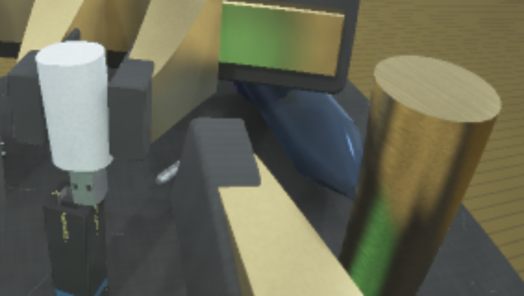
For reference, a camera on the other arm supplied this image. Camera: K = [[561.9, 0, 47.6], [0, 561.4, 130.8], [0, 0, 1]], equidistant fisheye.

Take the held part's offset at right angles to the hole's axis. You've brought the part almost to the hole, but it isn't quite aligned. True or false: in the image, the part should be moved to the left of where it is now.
True
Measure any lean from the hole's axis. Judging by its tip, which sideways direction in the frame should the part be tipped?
Left
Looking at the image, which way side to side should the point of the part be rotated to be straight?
Left
